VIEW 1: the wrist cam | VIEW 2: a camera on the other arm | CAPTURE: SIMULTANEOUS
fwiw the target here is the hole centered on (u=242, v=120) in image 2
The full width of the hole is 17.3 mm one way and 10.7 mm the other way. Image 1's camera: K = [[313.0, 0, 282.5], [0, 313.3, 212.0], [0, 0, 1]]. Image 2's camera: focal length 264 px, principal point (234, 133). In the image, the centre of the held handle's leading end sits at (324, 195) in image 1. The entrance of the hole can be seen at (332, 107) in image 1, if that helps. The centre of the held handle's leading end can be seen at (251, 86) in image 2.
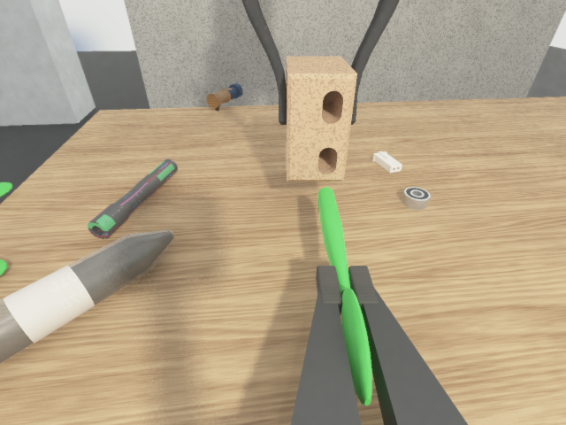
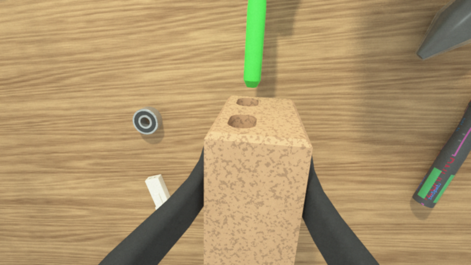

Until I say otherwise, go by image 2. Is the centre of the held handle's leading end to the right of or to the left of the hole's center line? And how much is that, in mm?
right, 3.1 mm
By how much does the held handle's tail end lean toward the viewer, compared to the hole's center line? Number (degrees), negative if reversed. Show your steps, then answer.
If it were straight, the held handle would be seen about 80° from end-on
It's seen about 80° from end-on
Its tail end leans 80 - 80 = 0°
=> 0
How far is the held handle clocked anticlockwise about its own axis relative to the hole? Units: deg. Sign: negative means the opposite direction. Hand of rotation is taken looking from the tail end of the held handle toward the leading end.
1
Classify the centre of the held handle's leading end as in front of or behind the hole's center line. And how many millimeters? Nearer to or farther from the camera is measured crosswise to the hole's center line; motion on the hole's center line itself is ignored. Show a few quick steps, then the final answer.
Image 2: leading end at (251, 86), hole at (242, 120)
Image 1: leading end at (324, 195), hole at (332, 107)
Let g be the gap along the axis, d the offset away from image 2's camera, and s the offset to the right in image 2
s ≈ 3.1 mm
In image 2 it looks 19.6 mm out along the axis: 0.95 g + 0.31 d - 0.01 s = 19.6
In image 1 it looks 44.1 mm out along the axis: 0.32 g + 0.86 d - 0.4 s = 44.1
Solving: g = 3.9 mm, d = 51.3 mm
=> behind, 51.3 mm
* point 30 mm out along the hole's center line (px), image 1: (341, 127)
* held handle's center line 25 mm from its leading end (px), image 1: (329, 219)
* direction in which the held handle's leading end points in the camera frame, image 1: [0.00, -0.57, 0.82]
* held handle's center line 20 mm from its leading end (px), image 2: (254, 48)
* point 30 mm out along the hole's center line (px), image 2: (247, 37)
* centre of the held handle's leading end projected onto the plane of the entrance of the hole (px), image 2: (251, 93)
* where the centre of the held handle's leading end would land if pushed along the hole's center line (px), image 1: (323, 191)
